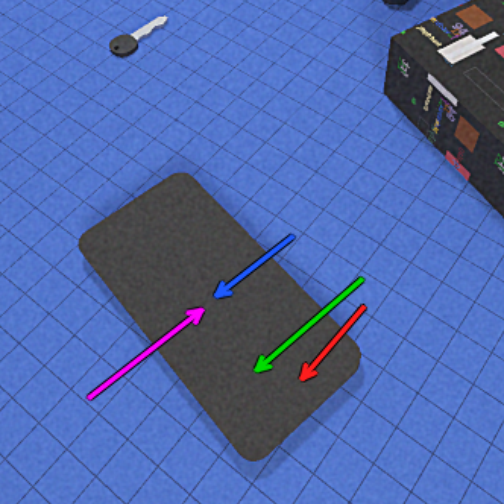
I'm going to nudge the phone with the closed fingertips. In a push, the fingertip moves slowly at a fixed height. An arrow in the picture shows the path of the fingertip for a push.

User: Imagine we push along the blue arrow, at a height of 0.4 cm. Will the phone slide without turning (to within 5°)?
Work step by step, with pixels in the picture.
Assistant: The push goes from [292, 236] to [216, 295].
In the picture, it goes mostly left.
The center of mass is at [212, 298].
The push's line passes through the center of mass.
Pushing left, through the center of mass, slides it with almost no turn.
Answer: Yes
